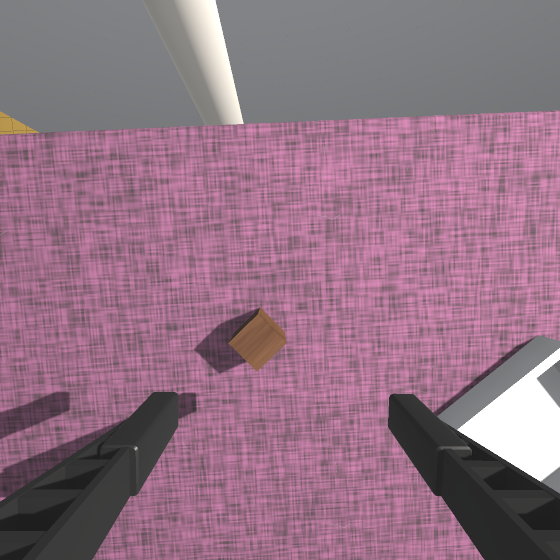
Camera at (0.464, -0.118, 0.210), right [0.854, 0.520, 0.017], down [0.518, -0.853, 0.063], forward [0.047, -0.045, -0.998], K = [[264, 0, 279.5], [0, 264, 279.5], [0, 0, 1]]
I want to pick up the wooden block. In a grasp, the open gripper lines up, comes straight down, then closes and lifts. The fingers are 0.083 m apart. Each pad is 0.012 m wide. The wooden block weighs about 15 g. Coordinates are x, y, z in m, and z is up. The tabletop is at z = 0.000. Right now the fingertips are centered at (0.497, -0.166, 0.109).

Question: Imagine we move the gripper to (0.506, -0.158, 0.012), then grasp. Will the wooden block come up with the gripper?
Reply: No

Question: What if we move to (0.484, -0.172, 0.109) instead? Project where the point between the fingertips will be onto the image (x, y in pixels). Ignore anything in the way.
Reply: (248, 408)

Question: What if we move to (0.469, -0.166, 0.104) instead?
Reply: (225, 370)

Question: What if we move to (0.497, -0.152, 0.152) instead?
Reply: (320, 465)

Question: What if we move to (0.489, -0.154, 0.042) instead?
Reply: (280, 331)
